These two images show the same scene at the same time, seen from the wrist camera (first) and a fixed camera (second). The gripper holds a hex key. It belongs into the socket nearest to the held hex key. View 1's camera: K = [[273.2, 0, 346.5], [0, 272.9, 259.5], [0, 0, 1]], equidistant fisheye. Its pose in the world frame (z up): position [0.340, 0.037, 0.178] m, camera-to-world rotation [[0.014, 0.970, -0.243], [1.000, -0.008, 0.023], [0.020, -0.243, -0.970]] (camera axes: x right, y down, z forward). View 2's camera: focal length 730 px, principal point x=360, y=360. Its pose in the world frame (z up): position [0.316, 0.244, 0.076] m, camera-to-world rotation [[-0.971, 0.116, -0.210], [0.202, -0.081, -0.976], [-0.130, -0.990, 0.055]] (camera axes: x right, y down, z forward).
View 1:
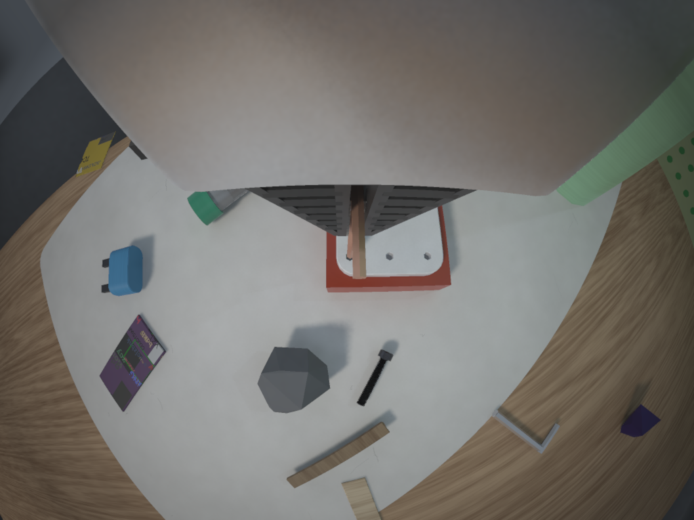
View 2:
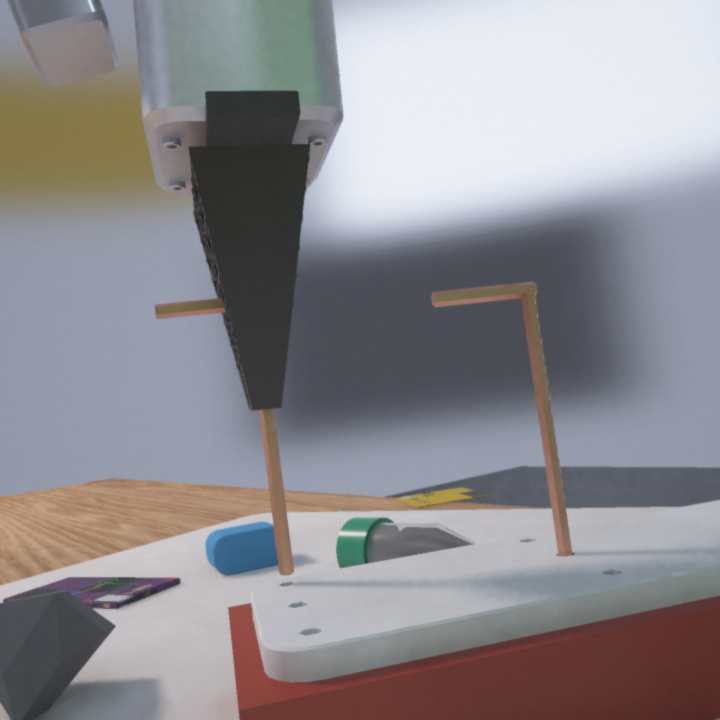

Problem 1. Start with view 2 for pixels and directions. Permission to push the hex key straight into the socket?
Yes. It's lined up and straight, so slide it straight in.
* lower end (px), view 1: x=350, y=255
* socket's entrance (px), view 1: x=349, y=256
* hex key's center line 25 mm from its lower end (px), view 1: x=351, y=241
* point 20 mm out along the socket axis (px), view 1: x=351, y=246
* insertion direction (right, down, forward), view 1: [-0.02, 0.24, 0.97]
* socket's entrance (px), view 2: x=288, y=583
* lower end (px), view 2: x=287, y=574
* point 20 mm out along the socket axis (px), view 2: x=279, y=509
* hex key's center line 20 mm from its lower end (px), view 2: x=277, y=500
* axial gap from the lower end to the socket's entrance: 2.7 mm
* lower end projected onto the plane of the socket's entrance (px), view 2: x=288, y=583
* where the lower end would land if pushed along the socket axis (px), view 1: x=349, y=256
